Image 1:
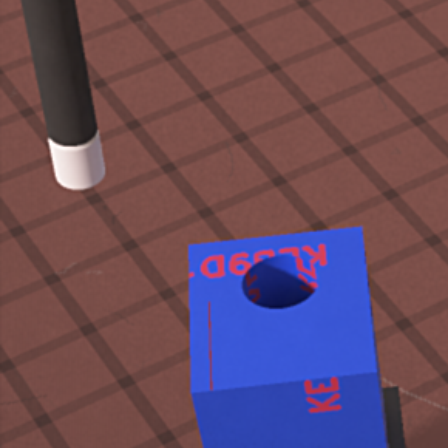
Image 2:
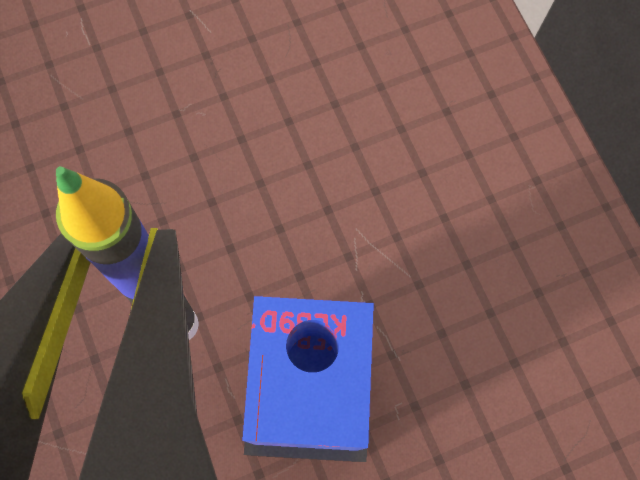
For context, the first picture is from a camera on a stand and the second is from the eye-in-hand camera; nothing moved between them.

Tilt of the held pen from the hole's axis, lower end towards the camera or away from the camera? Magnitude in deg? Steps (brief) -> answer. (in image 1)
Lower end at (81, 176)
30 mm back along its center line: (58, 57)
If it were straight, that would be at (50, 55)
The difference has a component of 3.3 px towards the camera
At about 3.28 px/mm, that's 3.3 / 3.28 = 1.0 mm
Its top leans asin(1.0 / 30) = 2° that way, so its lower end points away from the camera
=> away, 2°
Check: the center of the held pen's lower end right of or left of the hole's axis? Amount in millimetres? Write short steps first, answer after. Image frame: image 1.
Lower end at (81, 176), hole at (280, 281)
Gap along the axis ≈ 35.9 mm
Pushed straight in, it lands at (114, 305)
Its miss has a component of 167.6 px left
Scale that way ≈ 4.86 px/mm
Offset = 167.6 / 4.86 = 34.5 mm
=> left, 34.5 mm
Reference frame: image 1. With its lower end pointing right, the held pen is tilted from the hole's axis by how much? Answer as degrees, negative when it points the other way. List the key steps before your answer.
Lower end at (81, 176)
30 mm back along its center line: (58, 57)
If it were straight, that would be at (50, 55)
The difference has a component of 8.0 px right
At about 5.55 px/mm, that's 8.0 / 5.55 = 1.4 mm
Its top leans asin(1.4 / 30) = 3° that way, so its lower end points left
=> -3
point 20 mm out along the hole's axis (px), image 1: (268, 211)
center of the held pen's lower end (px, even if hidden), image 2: (180, 325)
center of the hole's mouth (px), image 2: (312, 345)
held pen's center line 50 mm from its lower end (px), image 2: (152, 289)
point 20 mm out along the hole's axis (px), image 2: (312, 335)
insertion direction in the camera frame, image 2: [-0.02, 0.28, 0.96]
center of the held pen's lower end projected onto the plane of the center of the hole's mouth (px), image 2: (199, 345)
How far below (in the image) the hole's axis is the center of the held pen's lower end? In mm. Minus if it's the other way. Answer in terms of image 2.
-0.2
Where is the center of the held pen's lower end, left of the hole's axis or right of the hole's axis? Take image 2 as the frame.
left
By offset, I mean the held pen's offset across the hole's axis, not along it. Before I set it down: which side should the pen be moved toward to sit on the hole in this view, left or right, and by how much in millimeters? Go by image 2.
Right, 34.6 millimeters
